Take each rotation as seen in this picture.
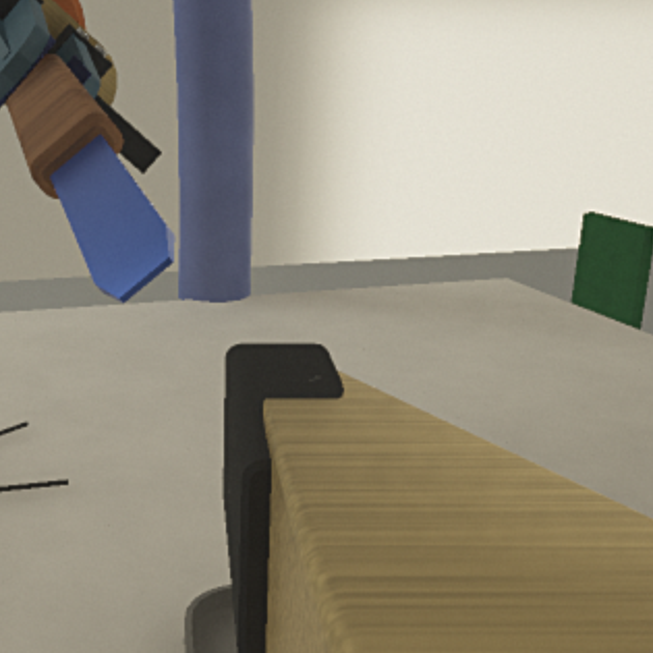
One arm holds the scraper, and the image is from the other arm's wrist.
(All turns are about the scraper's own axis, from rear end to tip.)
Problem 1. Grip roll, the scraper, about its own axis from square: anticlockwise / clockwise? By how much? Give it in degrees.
Clockwise, 9°
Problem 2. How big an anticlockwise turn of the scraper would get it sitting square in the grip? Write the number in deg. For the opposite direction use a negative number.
9
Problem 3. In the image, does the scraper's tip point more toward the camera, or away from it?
Toward
